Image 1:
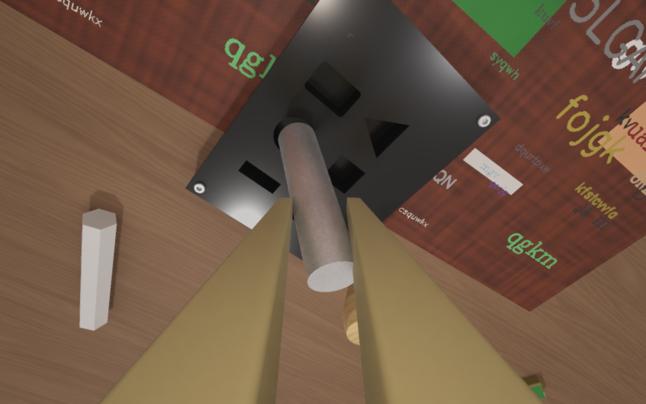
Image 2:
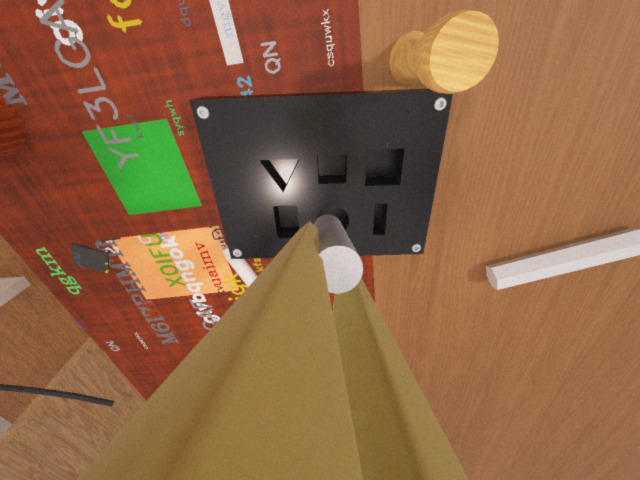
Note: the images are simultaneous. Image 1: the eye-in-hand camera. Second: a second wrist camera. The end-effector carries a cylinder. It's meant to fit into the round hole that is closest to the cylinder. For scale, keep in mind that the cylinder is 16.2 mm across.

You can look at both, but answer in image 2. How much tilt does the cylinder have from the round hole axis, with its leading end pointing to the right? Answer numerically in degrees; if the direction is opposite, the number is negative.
-3
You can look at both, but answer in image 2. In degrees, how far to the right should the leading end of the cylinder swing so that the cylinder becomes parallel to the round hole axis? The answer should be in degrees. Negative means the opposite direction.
3
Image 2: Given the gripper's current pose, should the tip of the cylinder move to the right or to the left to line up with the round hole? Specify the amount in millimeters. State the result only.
right, 3 mm
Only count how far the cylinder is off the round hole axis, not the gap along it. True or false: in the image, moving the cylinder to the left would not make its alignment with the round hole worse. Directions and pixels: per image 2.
False
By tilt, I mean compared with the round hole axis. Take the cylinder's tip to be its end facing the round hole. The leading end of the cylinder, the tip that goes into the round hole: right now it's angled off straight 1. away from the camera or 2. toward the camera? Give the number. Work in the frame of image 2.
1
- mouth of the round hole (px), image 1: (293, 137)
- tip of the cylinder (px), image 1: (296, 138)
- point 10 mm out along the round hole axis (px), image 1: (292, 145)
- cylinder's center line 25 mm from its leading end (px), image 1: (307, 176)
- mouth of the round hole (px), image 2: (333, 221)
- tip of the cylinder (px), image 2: (327, 228)
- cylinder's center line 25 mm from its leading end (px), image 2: (330, 238)
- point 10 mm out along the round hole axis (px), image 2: (333, 229)
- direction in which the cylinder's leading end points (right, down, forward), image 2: [-0.04, -0.25, 0.97]
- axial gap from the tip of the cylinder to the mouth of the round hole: 9 mm
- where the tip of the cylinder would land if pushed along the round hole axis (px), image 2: (327, 221)
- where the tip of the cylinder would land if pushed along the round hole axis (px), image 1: (297, 131)
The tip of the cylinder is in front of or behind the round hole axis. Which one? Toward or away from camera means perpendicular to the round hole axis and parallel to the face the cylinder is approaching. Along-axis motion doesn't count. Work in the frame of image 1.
in front
